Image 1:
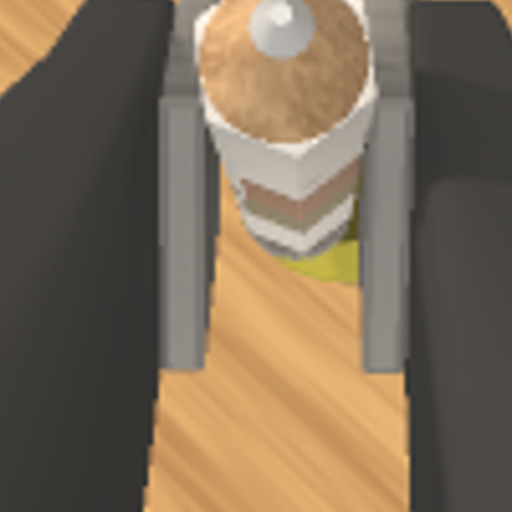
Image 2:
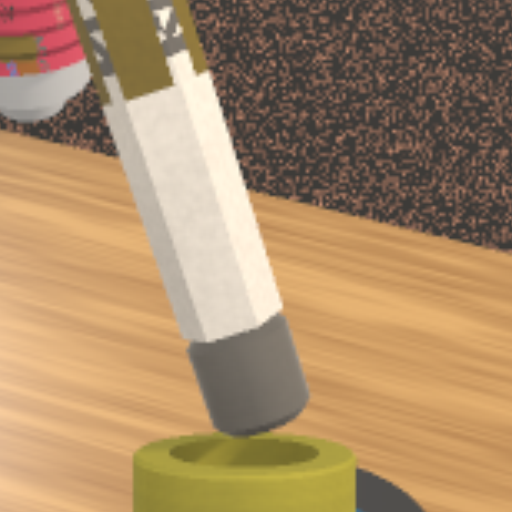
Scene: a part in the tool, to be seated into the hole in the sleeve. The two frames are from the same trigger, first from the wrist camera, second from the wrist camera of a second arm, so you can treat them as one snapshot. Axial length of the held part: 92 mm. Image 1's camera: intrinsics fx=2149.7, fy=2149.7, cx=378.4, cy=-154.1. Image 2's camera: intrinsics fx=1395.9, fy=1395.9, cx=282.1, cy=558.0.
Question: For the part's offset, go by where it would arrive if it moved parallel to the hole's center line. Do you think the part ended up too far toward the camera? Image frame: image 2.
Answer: No

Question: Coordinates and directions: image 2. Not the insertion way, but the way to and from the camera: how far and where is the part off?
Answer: 4 mm too far from the camera

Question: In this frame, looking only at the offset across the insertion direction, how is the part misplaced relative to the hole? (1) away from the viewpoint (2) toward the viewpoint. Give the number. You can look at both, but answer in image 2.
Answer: 1

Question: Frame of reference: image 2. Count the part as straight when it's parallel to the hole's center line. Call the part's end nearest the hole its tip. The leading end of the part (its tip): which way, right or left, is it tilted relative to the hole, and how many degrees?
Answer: Right, 18°

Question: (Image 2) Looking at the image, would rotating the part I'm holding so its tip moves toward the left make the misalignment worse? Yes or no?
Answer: No

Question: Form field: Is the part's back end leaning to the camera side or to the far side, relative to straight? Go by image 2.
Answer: The back end leans 8° to the camera side.

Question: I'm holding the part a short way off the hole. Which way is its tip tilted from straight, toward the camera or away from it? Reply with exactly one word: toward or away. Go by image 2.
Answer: away

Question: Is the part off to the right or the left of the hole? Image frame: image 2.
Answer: It's off to the right.
